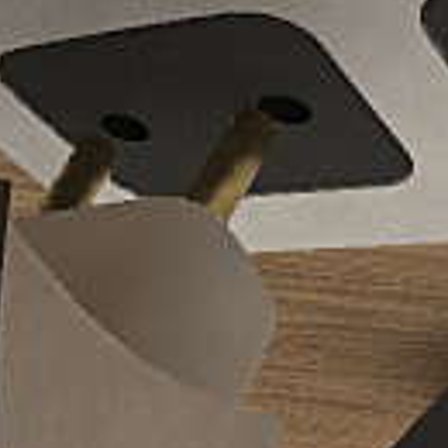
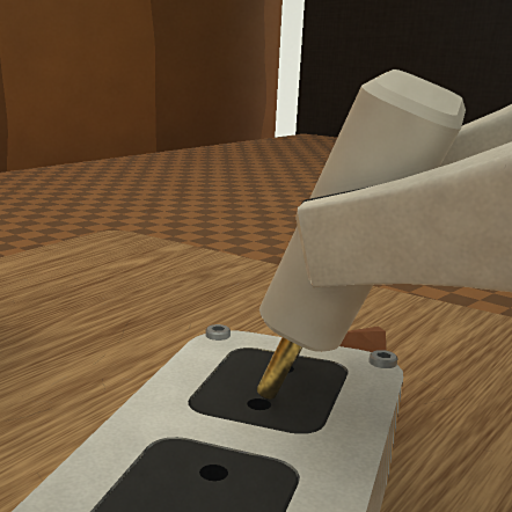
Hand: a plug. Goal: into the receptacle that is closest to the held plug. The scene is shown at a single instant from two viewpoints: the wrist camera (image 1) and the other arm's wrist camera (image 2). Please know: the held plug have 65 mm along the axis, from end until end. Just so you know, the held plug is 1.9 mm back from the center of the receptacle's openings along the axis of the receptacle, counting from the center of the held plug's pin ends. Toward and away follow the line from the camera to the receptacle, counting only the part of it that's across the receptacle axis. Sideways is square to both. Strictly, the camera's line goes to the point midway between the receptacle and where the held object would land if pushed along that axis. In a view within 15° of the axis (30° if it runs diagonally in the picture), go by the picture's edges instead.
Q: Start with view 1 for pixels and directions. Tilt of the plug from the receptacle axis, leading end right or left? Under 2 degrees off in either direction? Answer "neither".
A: right
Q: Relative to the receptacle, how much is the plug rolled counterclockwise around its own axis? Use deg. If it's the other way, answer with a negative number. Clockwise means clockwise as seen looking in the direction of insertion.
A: 1
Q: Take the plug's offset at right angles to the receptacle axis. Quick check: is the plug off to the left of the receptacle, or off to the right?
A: It's off to the left.
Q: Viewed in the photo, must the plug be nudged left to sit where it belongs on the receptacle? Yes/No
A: No
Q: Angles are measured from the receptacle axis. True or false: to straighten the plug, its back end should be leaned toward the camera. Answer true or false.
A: false
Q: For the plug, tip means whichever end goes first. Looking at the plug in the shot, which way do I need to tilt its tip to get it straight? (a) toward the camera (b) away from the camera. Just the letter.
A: a
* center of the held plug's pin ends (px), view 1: (175, 136)
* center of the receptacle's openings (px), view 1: (201, 118)
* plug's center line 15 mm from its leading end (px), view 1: (103, 252)
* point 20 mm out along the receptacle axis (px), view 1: (143, 324)
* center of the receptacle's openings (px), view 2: (271, 385)
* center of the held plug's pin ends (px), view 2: (277, 374)
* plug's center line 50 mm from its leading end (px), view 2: (382, 168)
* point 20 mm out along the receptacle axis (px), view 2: (276, 301)
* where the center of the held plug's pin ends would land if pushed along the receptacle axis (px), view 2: (276, 382)
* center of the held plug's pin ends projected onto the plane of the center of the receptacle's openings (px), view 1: (181, 117)
